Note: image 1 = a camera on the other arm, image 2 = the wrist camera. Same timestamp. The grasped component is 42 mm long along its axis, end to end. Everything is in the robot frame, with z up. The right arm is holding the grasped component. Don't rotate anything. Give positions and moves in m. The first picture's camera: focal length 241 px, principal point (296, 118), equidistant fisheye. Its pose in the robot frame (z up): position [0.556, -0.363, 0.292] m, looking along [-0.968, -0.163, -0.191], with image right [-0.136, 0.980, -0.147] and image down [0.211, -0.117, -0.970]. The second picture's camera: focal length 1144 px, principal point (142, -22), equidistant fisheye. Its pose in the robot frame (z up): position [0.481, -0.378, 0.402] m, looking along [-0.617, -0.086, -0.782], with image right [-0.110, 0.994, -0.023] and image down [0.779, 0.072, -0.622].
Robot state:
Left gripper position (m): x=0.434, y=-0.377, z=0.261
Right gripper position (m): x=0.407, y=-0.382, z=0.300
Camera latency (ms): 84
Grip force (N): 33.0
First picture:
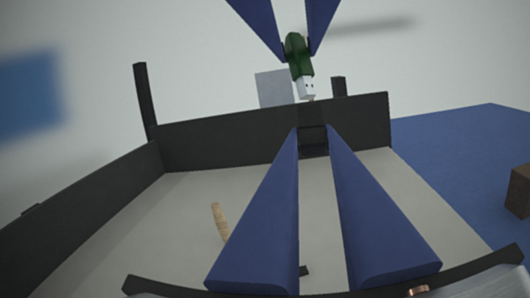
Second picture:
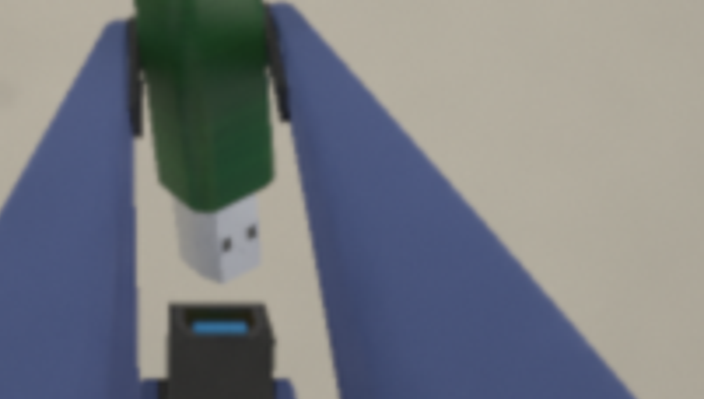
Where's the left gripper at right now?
x=0.434, y=-0.377, z=0.261
